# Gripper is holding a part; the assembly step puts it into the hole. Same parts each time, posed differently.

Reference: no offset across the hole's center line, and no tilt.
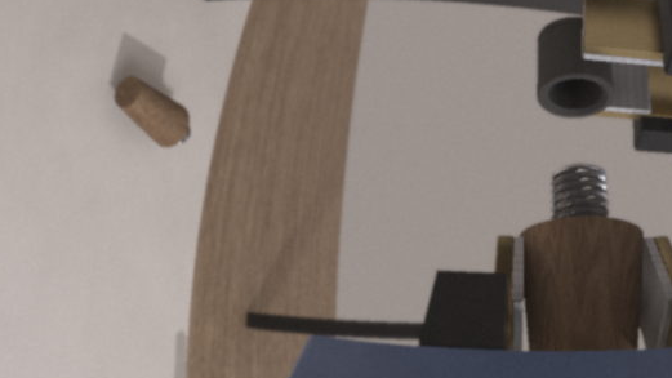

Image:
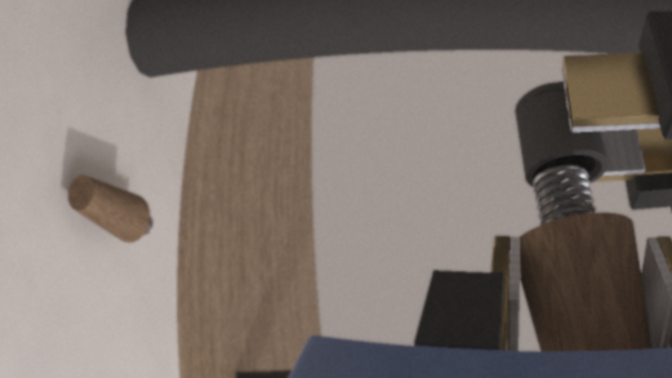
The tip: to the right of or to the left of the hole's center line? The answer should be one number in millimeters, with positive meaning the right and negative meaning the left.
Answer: -2.4
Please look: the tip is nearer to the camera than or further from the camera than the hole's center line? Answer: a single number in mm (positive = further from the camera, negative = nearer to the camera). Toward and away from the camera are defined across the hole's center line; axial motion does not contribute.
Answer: +0.8
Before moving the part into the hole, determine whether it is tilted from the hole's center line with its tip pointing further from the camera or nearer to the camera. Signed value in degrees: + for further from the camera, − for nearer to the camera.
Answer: 0
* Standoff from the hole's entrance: 0.6 mm

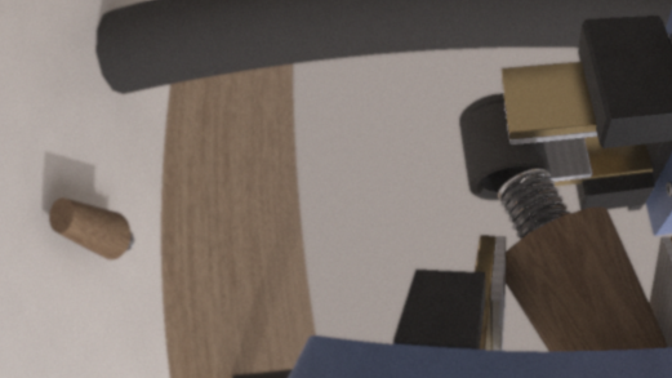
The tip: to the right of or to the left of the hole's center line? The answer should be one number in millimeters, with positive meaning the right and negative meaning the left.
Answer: +3.3
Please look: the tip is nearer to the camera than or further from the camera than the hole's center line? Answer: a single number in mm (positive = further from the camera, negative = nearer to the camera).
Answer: -3.9
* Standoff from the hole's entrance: 2.8 mm
